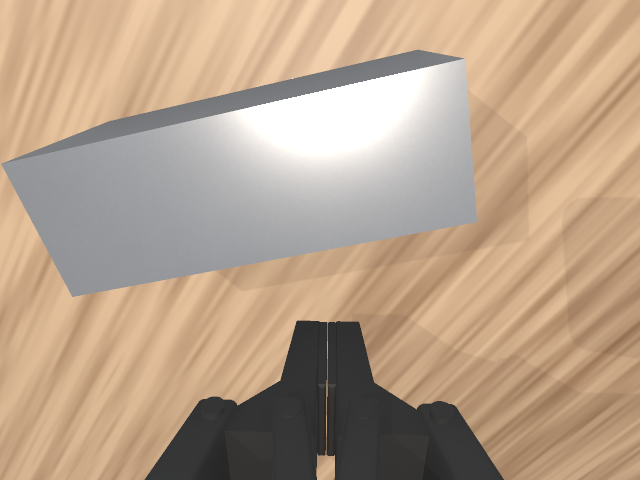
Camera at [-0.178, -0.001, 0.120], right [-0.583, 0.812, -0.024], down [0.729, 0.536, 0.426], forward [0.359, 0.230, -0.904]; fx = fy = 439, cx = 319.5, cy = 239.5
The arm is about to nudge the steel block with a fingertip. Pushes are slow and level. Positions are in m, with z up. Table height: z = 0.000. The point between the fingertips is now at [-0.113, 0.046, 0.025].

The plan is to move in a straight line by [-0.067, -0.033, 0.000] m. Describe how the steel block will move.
It slides, and turns counterclockwise by about 45° (seen from above).

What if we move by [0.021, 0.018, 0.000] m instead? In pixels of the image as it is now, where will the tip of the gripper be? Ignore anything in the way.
[332, 427]
